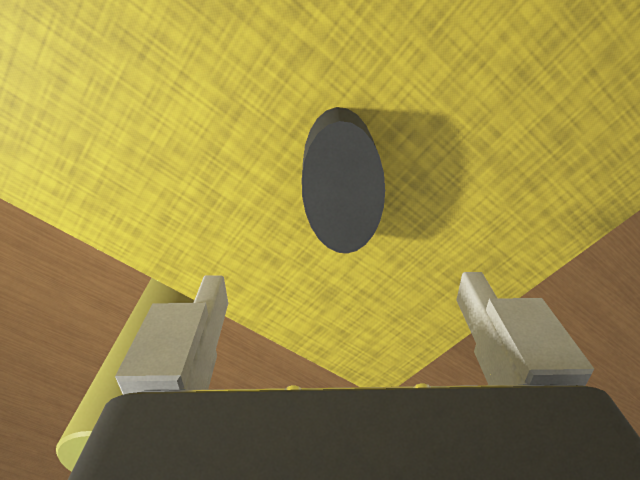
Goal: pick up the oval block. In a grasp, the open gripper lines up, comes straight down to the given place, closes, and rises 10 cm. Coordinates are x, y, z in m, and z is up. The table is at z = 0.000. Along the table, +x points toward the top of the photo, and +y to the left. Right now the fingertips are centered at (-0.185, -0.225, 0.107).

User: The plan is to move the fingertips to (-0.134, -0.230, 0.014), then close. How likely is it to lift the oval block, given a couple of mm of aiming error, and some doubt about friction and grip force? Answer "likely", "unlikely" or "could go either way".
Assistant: unlikely

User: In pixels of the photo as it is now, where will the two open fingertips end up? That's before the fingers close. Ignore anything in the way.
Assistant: (257, 104) and (433, 102)

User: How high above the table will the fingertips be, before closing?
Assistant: 0.014 m

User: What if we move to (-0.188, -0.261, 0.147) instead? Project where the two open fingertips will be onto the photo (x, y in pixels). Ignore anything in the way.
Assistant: (316, 374) and (605, 370)

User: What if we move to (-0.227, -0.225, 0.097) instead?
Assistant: (241, 343) and (436, 340)

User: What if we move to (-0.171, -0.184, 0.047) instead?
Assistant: (164, 195) and (349, 192)

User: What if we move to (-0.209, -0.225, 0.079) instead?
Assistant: (243, 291) and (432, 288)

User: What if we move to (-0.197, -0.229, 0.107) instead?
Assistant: (240, 312) and (463, 308)

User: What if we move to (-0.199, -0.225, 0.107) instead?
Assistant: (230, 315) and (452, 312)

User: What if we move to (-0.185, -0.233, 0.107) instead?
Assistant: (247, 289) and (479, 286)

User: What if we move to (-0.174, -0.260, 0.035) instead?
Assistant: (312, 189) and (485, 187)
